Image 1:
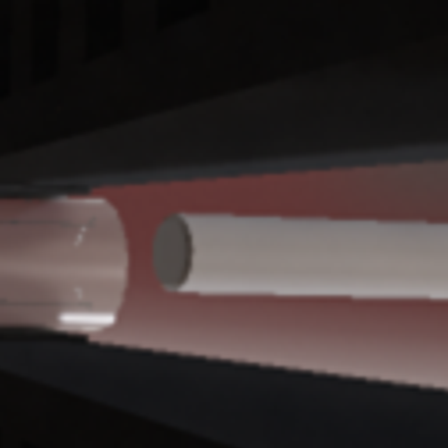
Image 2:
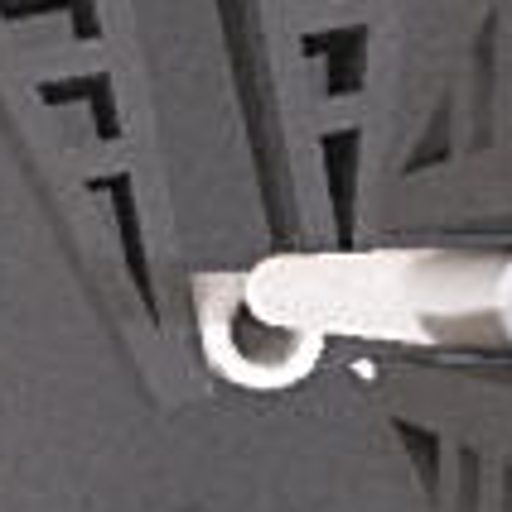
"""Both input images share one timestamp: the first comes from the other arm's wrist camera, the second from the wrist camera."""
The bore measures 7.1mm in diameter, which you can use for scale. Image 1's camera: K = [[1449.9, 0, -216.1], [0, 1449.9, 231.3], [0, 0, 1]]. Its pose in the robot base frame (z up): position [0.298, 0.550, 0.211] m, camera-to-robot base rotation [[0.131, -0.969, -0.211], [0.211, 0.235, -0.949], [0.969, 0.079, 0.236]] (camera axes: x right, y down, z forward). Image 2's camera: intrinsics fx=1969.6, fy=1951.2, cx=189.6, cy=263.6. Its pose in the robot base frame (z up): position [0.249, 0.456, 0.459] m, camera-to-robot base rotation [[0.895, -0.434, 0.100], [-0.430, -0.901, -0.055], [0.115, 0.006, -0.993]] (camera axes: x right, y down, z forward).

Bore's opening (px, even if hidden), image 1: [97, 264]
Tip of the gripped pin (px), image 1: [169, 252]
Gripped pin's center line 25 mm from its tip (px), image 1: [421, 260]
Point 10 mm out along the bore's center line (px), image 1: [200, 267]
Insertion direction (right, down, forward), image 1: [-0.97, -0.03, -0.23]
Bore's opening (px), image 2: [265, 329]
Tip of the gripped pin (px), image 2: [280, 291]
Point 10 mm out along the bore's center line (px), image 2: [287, 332]
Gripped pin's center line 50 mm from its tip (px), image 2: [425, 296]
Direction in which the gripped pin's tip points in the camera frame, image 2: [-0.16, 0.01, 0.99]
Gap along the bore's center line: 4.9 mm
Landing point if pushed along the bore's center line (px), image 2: [270, 290]
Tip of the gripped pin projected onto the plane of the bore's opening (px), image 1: [116, 251]

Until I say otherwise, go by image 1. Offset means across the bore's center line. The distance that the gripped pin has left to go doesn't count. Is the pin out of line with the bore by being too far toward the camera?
Yes

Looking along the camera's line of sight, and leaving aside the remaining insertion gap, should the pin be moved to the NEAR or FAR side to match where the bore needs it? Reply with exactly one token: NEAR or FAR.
FAR

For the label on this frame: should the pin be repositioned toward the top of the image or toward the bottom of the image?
Bottom

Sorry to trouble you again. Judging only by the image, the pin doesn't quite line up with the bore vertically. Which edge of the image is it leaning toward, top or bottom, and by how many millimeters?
Top, 1.2 mm

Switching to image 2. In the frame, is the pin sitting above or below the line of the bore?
Above

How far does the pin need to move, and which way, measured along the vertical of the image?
3.9 mm toward the bottom
